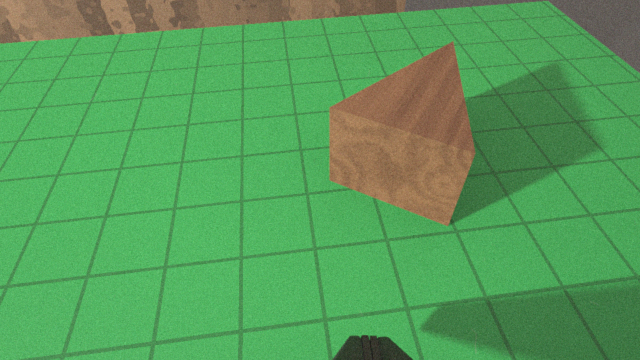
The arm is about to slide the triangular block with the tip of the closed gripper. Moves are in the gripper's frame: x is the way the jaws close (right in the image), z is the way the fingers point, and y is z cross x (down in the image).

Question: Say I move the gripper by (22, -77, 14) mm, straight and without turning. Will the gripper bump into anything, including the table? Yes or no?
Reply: No

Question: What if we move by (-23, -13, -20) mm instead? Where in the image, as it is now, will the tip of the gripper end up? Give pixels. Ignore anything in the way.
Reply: (281, 330)

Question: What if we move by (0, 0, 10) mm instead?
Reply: (366, 328)
